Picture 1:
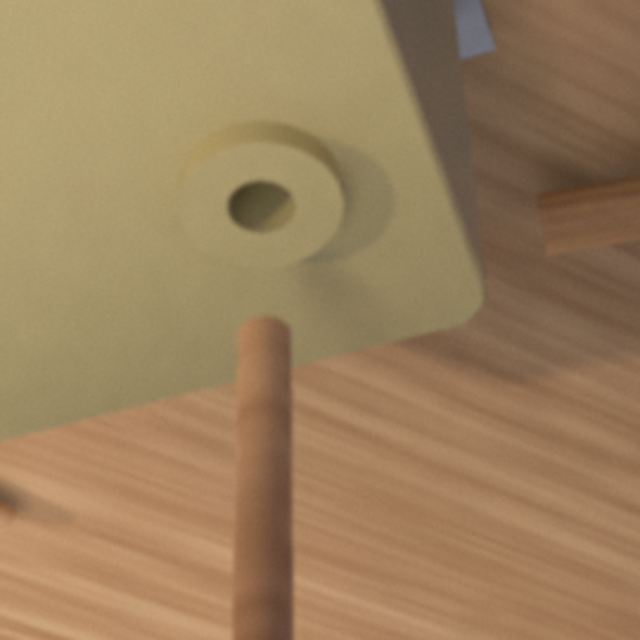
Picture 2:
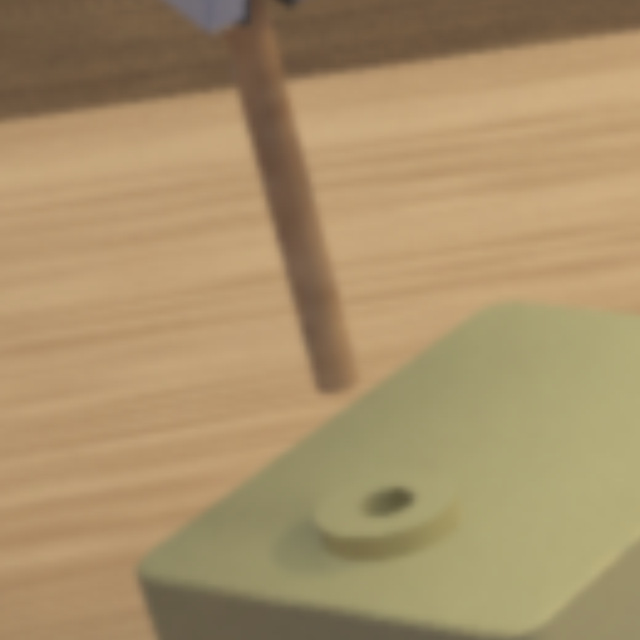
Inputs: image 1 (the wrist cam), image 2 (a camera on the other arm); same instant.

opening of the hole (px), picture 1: (261, 207)
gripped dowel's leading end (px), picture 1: (265, 334)
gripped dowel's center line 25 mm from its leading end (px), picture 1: (263, 599)
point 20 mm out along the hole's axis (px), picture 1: (260, 392)
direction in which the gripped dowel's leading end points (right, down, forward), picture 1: [-0.02, -0.76, 0.65]
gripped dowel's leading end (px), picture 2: (338, 383)
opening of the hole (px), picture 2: (386, 502)
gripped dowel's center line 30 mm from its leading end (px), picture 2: (256, 69)
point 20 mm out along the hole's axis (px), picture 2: (334, 305)
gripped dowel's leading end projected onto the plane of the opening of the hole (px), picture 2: (368, 496)
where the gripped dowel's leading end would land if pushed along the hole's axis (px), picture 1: (265, 230)

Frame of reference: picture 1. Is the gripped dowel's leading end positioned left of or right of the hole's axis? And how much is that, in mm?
right, 0.3 mm

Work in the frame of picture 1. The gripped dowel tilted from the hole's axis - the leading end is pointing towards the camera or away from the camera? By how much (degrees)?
away, 1°

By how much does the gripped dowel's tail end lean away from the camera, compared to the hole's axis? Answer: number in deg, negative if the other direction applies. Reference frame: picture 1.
-1

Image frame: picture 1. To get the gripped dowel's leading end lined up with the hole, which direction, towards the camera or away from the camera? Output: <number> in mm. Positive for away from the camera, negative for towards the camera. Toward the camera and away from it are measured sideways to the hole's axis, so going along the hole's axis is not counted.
-2.5

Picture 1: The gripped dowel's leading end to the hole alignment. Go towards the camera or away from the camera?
towards

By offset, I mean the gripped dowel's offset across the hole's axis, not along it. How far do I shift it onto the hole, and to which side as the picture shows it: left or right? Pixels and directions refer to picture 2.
1.4 mm to the right

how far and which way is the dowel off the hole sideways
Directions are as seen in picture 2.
1.4 mm left
